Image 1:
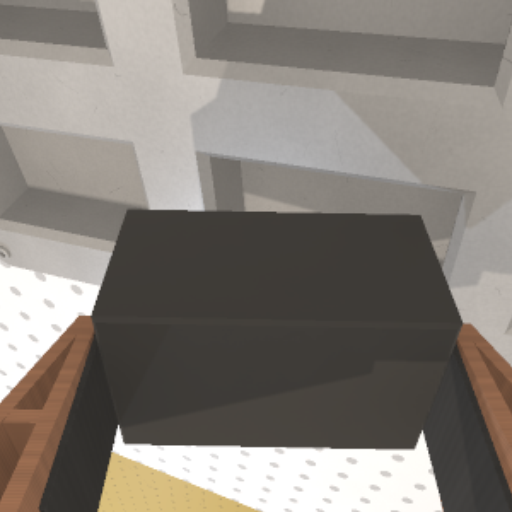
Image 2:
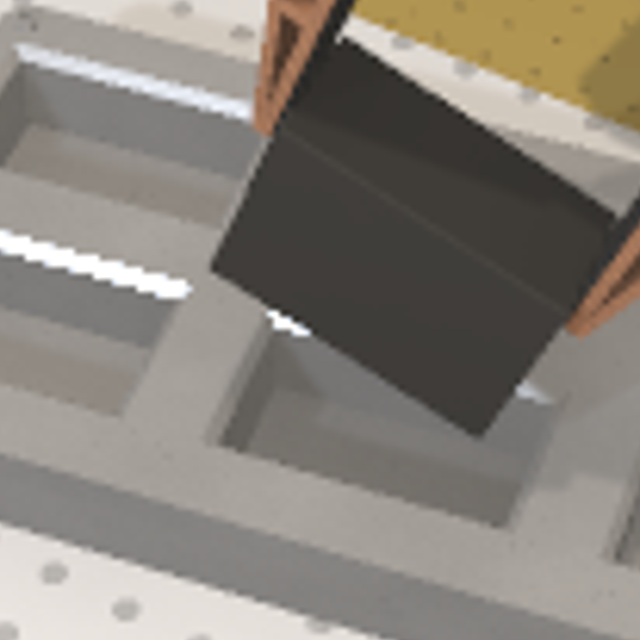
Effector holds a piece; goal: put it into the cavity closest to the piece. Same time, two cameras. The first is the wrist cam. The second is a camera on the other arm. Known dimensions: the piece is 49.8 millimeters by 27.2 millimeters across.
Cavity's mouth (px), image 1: [322, 240]
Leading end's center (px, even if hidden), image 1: [270, 278]
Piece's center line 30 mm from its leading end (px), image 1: [272, 392]
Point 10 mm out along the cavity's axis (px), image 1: [308, 270]
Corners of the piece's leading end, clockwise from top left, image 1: [132, 210], [415, 216], [385, 334], [150, 329]
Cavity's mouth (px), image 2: [387, 416]
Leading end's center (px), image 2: [373, 307]
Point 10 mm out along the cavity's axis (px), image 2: [389, 375]
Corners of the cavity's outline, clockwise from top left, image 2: [275, 318], [555, 397], [506, 521], [216, 436]
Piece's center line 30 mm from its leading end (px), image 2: [454, 173]
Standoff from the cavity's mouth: 1.92 cm
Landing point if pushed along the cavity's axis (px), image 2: [369, 389]
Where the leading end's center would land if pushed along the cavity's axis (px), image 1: [301, 217]

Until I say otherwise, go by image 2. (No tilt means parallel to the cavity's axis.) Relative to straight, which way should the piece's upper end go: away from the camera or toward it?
Its upper end should go toward the camera.

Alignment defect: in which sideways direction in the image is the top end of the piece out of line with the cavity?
Right

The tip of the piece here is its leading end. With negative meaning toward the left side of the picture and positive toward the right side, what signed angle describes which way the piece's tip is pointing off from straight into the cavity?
-22°

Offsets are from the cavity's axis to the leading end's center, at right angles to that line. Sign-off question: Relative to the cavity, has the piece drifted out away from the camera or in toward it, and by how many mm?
Out away from the camera, 5.8 mm

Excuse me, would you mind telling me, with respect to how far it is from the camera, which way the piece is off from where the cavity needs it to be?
Too far from the camera

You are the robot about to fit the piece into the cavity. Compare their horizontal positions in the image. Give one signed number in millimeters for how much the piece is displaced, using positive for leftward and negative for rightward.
+3.2 mm

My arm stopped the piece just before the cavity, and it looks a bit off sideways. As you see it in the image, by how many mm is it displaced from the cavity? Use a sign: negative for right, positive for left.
+3.2 mm

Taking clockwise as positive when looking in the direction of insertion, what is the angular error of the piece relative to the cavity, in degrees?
3°

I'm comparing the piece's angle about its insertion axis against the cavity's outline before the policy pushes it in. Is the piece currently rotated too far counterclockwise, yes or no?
No.
